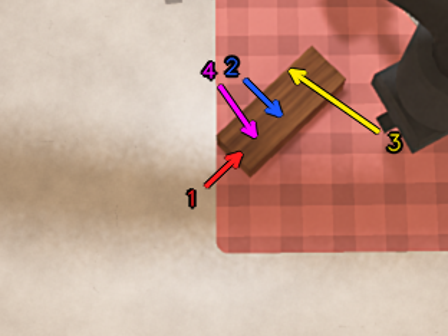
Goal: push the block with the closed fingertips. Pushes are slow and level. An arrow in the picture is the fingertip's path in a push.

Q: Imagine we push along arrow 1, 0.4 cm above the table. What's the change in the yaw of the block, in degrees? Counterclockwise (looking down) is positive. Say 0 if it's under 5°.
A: 0
